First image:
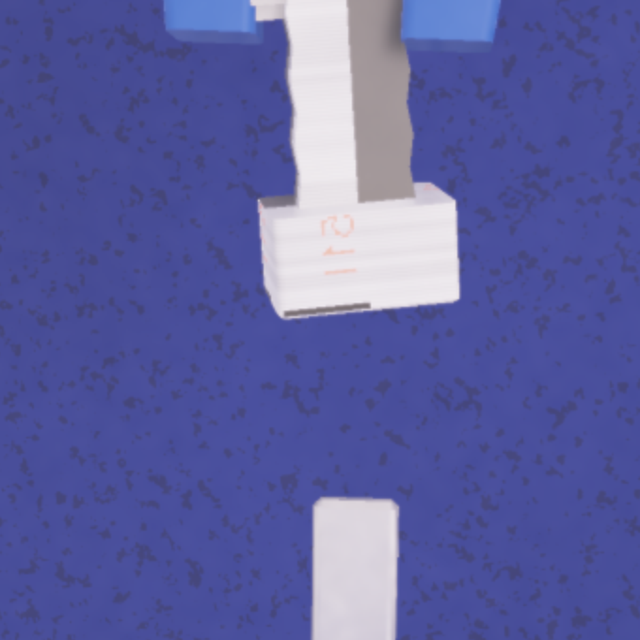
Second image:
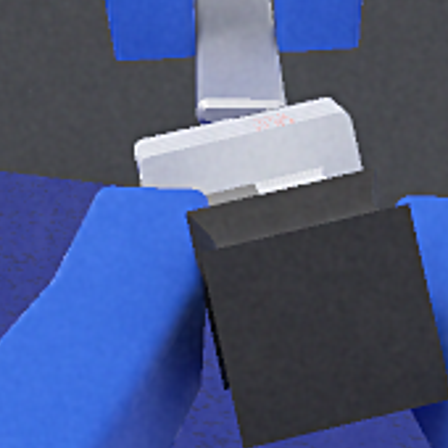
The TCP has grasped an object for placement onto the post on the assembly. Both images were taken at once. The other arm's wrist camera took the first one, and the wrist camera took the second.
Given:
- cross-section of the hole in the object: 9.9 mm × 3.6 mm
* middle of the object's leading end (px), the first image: (359, 296)
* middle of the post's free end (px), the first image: (356, 499)
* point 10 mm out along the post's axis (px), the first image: (358, 407)
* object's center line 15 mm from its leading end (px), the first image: (351, 155)
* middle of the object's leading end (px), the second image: (247, 185)
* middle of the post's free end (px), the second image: (241, 115)
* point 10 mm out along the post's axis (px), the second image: (244, 145)
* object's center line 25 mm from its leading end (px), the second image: (277, 238)
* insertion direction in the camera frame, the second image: [0.00, -0.12, 0.99]
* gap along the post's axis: 21.9 mm
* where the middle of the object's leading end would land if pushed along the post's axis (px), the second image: (242, 115)
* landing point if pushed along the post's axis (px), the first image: (355, 499)

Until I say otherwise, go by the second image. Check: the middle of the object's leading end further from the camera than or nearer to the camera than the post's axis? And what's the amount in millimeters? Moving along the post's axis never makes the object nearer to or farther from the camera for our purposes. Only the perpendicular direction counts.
further, 0.1 mm

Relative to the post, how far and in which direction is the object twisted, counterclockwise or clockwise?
It's twisted 13.4° counterclockwise.

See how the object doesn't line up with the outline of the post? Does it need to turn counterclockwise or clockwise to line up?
clockwise

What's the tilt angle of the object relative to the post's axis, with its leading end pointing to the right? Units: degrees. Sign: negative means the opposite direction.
-4.7

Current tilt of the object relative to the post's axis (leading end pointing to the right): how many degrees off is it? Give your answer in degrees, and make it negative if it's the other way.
-4.7

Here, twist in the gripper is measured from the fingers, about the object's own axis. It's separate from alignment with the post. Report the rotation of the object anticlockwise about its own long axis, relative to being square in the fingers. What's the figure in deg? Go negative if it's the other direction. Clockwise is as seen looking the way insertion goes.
+14.1

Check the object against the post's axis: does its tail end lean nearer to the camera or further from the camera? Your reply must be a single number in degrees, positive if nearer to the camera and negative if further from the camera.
+8.4

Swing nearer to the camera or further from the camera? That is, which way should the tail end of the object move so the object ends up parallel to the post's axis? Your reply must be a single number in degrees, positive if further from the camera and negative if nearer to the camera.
+8.4
